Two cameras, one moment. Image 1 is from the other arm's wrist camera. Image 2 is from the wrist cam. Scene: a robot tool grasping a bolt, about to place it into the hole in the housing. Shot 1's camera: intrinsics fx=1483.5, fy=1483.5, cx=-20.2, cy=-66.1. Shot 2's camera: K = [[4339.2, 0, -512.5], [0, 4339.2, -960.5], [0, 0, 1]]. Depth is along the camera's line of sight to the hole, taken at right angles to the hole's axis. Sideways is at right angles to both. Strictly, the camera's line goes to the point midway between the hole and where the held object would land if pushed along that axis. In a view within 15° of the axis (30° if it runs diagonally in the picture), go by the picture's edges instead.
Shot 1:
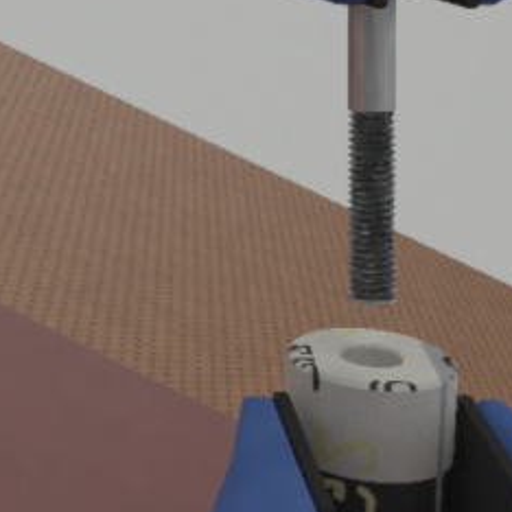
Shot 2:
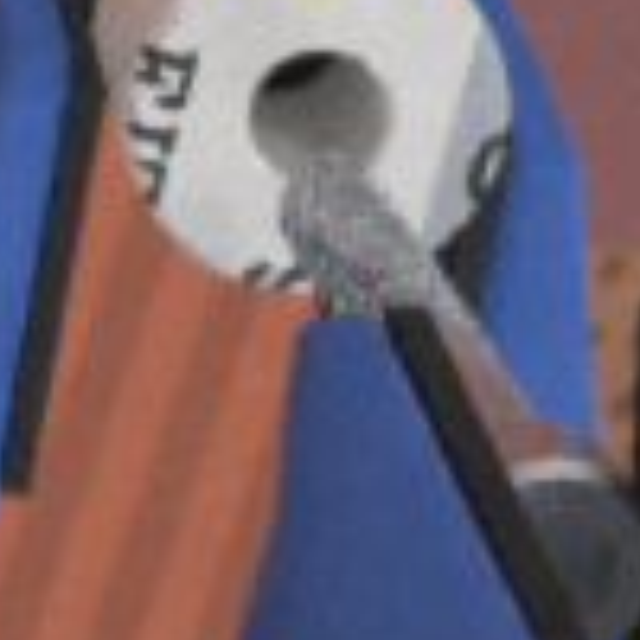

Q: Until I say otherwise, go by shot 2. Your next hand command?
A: Tilt the bolt's back end 3.0° left and 6.1° away from the camera, pivoting on its leading end. Move the bolt 1.0 mm right and 0.7 mm towards the camera. Then push it straight in.
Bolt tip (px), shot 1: (371, 300)
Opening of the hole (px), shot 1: (371, 355)
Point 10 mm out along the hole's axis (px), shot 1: (376, 238)
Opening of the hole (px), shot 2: (319, 120)
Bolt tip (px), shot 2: (332, 209)
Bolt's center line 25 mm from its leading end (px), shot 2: (515, 502)
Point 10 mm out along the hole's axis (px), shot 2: (380, 248)
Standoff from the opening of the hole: 5.0 mm
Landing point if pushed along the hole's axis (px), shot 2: (302, 146)
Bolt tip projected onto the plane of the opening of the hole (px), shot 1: (369, 359)
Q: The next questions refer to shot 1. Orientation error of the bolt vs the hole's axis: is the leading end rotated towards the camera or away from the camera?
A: Towards
